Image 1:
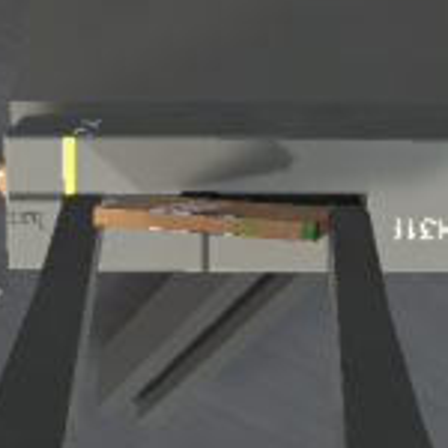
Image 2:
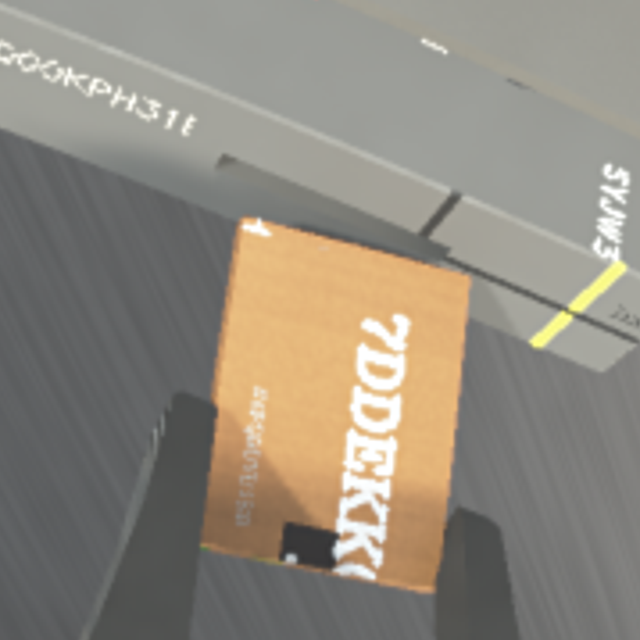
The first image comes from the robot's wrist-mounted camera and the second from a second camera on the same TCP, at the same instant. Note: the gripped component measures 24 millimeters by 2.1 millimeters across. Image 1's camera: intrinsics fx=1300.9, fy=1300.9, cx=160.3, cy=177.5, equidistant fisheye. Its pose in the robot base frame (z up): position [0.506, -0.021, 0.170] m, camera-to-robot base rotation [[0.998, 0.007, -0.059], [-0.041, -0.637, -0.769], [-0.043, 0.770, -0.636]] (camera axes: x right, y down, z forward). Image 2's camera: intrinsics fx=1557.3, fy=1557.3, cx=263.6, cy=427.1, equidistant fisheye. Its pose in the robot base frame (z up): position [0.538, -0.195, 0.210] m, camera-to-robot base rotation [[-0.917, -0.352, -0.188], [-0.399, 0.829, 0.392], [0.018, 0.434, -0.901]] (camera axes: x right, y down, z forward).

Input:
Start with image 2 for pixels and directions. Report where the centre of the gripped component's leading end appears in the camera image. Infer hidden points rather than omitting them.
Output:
[356, 248]

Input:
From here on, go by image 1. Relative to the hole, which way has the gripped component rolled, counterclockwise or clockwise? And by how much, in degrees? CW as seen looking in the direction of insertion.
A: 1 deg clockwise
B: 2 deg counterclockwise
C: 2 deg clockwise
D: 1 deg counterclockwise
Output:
C

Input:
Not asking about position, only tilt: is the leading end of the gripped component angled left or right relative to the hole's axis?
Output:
Right

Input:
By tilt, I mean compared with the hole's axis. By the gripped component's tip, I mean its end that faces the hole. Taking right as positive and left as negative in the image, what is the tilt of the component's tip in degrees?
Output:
10°

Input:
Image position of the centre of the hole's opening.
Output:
[274, 202]

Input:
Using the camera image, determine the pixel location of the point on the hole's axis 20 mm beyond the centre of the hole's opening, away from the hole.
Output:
[278, 241]

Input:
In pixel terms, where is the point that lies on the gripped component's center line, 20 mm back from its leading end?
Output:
[222, 218]

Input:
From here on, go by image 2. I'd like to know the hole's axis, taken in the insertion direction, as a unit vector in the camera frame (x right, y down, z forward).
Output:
[0.23, -0.85, 0.46]

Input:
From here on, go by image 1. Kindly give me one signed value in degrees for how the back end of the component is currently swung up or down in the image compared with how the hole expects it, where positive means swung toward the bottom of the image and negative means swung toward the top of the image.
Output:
-11°

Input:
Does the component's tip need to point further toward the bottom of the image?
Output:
No

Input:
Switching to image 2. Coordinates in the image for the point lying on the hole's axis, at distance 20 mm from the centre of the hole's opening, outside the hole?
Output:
[288, 378]

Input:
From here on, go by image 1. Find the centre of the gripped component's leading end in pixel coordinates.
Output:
[250, 210]

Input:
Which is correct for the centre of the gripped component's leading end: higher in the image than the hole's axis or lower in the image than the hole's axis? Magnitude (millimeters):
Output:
0.2 mm lower

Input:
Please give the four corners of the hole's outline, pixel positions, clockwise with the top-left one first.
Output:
[180, 191], [367, 192], [367, 214], [180, 212]

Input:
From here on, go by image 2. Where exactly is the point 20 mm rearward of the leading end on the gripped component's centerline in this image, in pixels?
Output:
[331, 445]

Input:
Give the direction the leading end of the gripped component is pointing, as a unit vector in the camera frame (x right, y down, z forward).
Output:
[0.13, -0.96, 0.26]

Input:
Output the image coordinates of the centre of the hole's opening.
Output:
[334, 208]

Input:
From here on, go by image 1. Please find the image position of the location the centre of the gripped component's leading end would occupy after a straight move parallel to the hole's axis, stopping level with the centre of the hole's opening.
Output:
[250, 203]

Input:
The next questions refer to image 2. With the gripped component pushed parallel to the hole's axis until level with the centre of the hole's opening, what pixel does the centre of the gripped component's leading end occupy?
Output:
[363, 219]

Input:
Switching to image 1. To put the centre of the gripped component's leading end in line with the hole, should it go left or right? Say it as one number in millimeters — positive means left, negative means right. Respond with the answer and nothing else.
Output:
-3.2

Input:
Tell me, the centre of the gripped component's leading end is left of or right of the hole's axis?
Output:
Left
